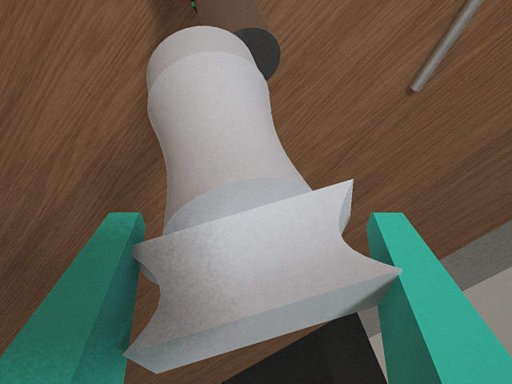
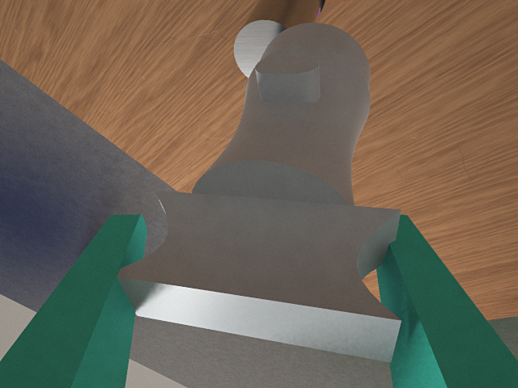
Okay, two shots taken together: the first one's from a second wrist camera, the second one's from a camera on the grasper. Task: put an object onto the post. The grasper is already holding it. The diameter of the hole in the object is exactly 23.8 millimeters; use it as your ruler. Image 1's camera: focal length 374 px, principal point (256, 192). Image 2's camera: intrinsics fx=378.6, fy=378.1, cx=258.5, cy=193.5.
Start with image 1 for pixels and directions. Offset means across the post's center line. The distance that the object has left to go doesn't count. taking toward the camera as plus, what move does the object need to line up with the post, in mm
-5 mm
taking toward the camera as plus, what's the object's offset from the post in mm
+5 mm
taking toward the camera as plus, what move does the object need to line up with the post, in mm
-5 mm
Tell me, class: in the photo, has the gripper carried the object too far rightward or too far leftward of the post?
It has carried it too far leftward.
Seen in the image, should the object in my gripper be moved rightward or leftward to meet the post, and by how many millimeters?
Rightward, 16 mm
